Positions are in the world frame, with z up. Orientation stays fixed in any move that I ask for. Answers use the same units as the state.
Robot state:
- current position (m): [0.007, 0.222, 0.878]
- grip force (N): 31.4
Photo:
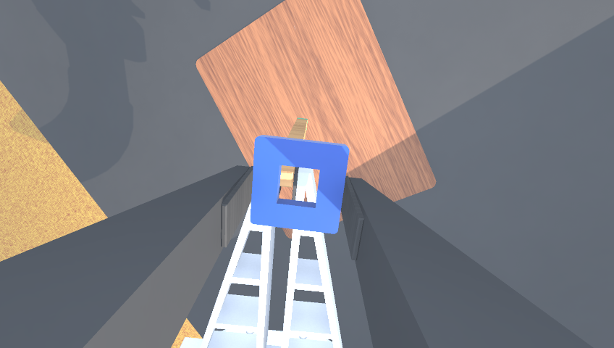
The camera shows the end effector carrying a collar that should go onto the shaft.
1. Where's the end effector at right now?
[0.007, 0.222, 0.878]

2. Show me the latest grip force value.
31.4 N
